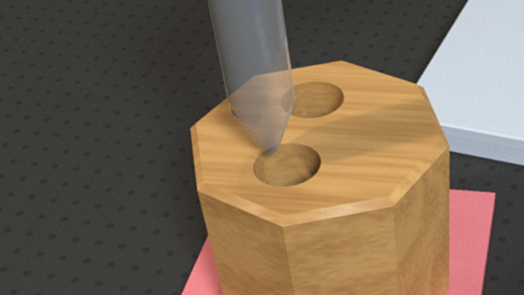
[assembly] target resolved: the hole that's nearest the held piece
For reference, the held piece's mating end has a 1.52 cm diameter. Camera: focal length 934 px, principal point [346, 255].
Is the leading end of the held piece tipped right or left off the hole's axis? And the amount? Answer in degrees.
0 degrees

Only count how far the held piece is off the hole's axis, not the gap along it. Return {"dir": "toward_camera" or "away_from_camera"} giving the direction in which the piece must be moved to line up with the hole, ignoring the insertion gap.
{"dir": "toward_camera"}

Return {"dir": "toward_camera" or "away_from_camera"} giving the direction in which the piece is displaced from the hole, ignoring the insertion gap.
{"dir": "away_from_camera"}

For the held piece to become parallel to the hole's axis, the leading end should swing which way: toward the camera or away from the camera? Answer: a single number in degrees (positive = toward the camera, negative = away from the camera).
-1

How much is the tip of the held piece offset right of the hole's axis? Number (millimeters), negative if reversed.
-3.3

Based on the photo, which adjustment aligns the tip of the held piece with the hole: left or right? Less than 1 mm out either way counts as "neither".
right
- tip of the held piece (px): [270, 149]
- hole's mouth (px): [286, 164]
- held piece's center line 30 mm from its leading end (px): [251, 38]
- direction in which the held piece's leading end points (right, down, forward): [0.08, 0.72, 0.69]
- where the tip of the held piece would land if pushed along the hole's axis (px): [271, 156]
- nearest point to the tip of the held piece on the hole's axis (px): [285, 157]
